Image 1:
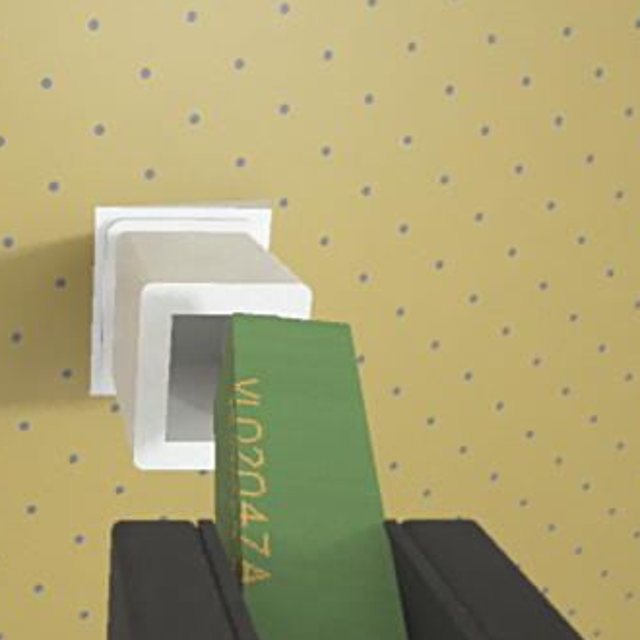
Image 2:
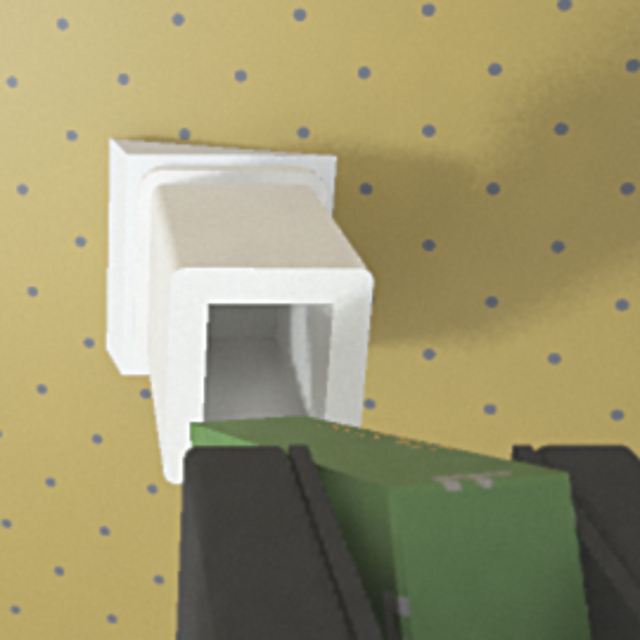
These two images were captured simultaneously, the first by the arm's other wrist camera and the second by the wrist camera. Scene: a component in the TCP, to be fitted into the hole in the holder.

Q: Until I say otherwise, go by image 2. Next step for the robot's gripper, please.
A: Tilt the component's back end 18° left and 24° farther from the camera, pivoting on its tip. Shift the component 6 mm right and 7 mm closer to the camera. Then push it straight in.
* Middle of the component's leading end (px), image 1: [276, 363]
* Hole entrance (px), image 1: [220, 379]
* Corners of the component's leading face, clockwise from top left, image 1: [236, 312], [344, 322], [313, 409], [217, 398]
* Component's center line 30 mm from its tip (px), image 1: [296, 593]
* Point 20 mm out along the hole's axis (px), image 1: [259, 448]
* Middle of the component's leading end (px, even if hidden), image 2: [252, 506]
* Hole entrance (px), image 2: [266, 379]
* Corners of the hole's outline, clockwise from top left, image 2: [207, 303], [333, 303], [322, 451], [201, 451]
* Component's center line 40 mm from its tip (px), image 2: [433, 598]
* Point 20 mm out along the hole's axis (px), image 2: [302, 481]
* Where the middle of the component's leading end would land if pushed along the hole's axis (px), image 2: [233, 438]
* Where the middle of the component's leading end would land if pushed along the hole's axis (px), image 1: [249, 326]

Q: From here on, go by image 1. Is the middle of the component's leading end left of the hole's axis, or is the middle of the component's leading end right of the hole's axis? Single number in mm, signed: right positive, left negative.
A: +4

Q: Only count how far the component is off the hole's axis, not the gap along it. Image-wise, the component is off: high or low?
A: High
